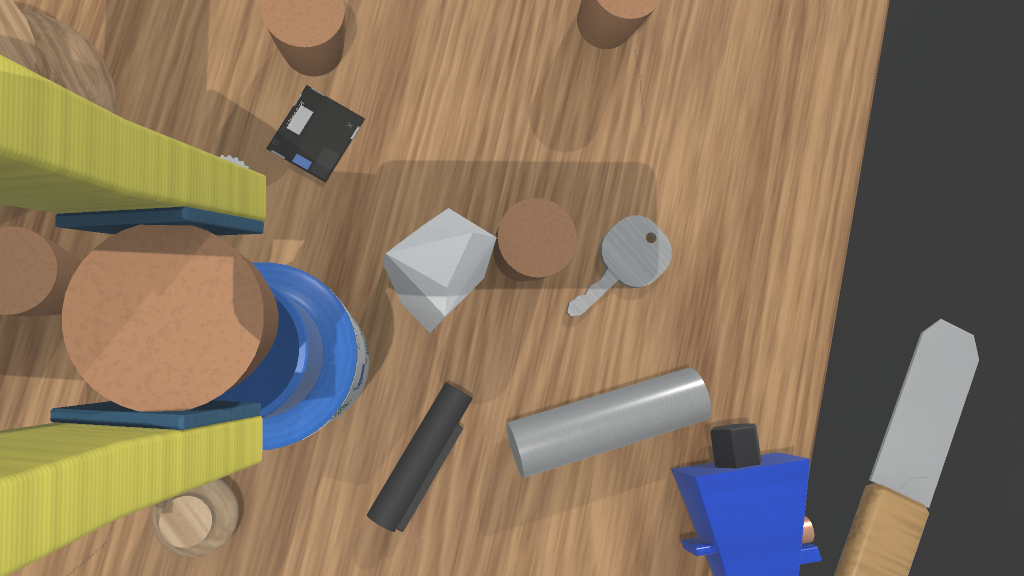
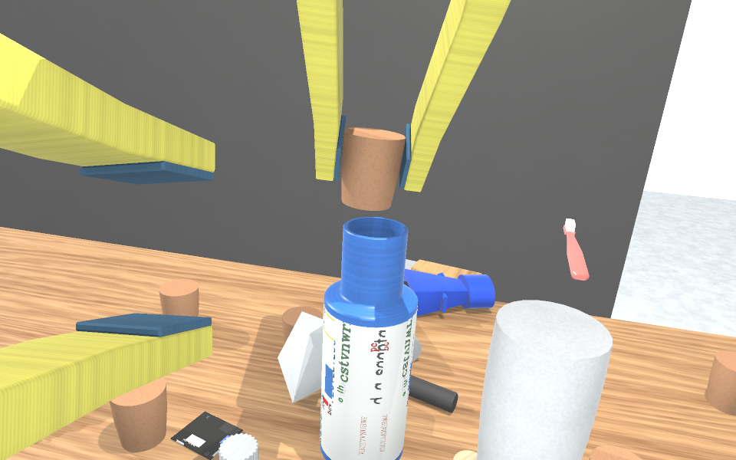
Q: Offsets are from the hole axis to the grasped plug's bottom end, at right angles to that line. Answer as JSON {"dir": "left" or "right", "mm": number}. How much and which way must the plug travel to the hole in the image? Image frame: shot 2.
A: {"dir": "right", "mm": 4.7}
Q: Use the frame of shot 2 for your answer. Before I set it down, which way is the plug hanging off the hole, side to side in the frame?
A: Left
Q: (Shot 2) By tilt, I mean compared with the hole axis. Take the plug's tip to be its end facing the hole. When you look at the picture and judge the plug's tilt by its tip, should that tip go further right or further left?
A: The tip should go further right.
